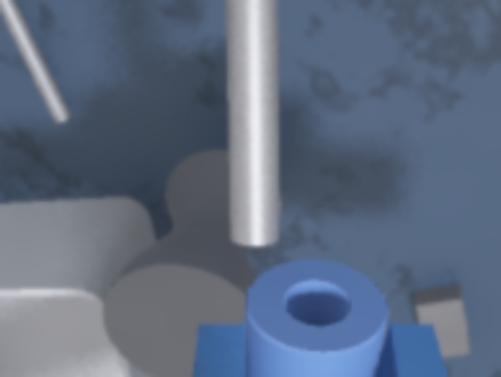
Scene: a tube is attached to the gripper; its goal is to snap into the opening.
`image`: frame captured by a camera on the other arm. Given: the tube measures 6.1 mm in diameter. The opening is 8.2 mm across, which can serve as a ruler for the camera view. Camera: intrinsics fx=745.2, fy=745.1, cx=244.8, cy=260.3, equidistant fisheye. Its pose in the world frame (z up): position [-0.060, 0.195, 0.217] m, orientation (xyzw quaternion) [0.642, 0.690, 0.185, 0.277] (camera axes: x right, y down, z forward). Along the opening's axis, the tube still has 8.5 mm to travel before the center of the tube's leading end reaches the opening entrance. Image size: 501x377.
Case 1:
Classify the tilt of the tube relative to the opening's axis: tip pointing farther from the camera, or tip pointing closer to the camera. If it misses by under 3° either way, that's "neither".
Closer
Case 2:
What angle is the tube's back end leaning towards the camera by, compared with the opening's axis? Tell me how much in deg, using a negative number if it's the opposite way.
-19
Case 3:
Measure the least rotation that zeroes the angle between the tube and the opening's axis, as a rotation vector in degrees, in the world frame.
[0, 19, -5]
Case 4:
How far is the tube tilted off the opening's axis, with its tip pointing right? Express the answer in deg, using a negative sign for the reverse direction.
4
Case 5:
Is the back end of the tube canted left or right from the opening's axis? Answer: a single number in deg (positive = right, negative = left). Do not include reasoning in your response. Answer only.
-4
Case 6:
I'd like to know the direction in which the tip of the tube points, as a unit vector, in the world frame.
[0.94, 0.08, 0.32]
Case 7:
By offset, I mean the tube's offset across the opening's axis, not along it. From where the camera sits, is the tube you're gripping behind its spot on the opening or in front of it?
Behind
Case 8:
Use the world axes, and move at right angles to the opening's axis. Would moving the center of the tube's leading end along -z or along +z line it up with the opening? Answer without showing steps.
+z
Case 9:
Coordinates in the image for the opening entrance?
(317, 302)
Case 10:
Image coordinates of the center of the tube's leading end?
(255, 238)
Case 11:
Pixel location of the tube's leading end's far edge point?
(257, 231)
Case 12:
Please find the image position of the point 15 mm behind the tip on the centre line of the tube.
(253, 119)
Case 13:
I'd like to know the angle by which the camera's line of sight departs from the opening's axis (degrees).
49
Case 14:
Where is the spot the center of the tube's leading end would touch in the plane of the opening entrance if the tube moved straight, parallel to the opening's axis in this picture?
(253, 289)
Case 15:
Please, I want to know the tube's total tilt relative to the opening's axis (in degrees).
20
